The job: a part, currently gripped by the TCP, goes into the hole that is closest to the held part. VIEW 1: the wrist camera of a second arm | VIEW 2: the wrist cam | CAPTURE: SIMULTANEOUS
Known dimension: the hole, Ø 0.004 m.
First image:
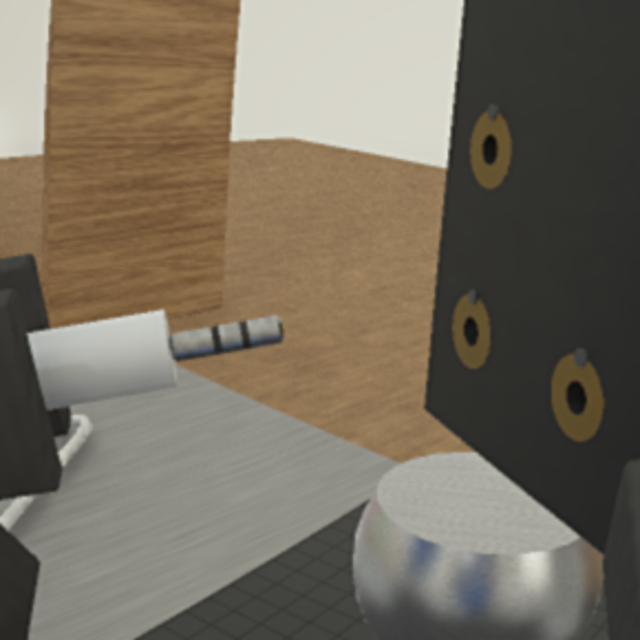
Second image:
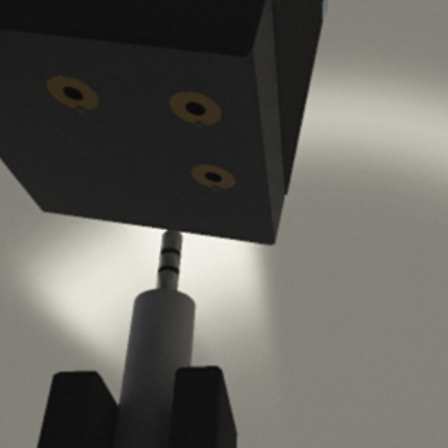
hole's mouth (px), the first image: (471, 331)
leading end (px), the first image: (282, 328)
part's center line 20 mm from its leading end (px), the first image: (122, 356)
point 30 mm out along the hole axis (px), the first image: (252, 346)
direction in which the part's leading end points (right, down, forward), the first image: [0.95, -0.16, 0.27]
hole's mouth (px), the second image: (195, 108)
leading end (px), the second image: (172, 234)
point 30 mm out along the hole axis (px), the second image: (151, 252)
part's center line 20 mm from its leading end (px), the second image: (161, 339)
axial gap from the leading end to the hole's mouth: 26 mm
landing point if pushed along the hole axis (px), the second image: (207, 114)
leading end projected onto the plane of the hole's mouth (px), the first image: (464, 317)
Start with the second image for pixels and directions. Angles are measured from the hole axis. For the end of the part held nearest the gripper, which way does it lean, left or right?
right
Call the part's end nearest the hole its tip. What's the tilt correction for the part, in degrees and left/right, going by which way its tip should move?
8° right
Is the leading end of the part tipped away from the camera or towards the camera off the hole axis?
away
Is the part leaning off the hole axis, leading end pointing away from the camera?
yes
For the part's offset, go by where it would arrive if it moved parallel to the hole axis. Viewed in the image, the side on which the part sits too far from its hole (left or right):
Right
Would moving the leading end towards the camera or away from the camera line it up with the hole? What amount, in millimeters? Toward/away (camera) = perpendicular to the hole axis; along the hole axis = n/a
0 mm
